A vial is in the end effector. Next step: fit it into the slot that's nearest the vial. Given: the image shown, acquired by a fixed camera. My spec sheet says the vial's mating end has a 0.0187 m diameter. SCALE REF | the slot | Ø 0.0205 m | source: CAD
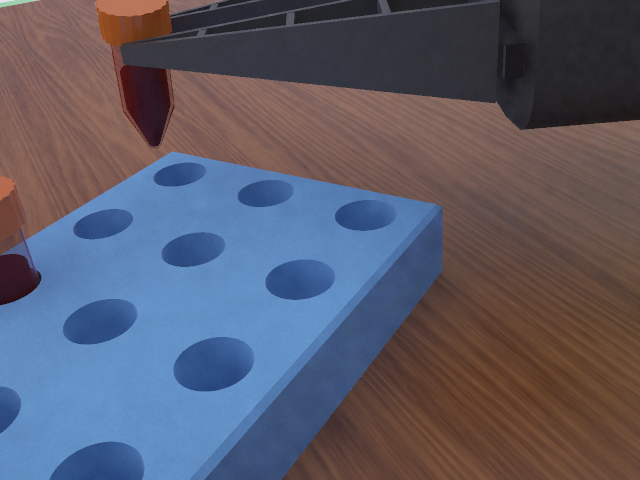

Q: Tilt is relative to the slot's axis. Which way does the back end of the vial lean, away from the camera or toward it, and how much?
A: Toward the camera, 11 degrees.
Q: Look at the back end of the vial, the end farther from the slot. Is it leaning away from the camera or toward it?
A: Toward it
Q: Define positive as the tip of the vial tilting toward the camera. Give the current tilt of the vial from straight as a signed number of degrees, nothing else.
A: -11
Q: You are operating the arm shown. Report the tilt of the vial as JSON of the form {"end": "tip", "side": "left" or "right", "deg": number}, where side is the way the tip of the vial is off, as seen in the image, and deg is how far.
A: {"end": "tip", "side": "left", "deg": 3}
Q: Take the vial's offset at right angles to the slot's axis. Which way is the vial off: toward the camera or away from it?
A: Away from the camera, 5.1 mm.
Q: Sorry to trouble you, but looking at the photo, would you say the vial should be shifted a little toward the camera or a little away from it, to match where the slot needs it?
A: toward
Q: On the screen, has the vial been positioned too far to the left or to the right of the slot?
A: It has been positioned too far to the left.
